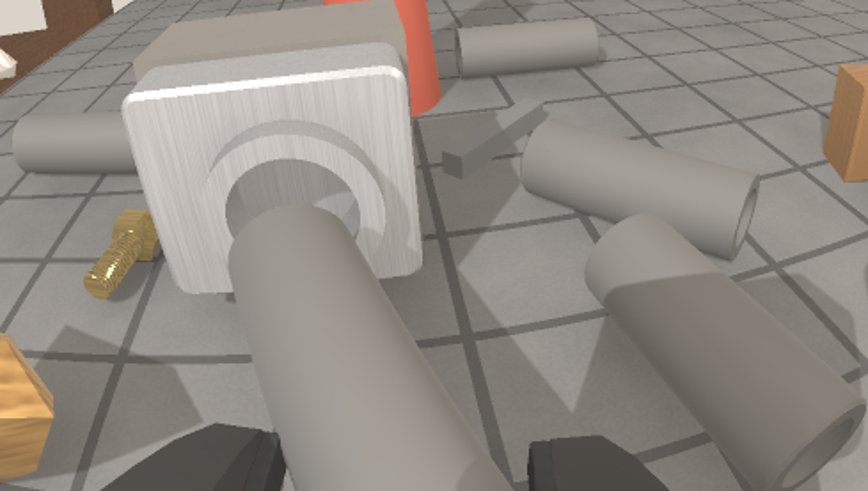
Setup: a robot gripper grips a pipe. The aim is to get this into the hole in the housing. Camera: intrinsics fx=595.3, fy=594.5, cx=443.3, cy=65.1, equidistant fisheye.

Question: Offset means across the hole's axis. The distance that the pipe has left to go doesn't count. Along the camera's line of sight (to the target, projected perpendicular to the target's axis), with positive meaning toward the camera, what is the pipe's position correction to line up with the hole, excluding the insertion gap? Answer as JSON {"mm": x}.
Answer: {"mm": 0.9}

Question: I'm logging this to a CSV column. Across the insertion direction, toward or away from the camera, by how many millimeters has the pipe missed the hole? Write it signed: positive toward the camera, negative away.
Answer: -0.9

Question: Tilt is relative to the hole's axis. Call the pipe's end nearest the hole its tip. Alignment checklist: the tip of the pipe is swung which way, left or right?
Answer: left

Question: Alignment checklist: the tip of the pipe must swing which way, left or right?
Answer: right

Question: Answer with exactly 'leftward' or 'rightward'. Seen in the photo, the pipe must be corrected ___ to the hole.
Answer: leftward

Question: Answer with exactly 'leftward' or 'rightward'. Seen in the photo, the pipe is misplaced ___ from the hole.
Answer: rightward
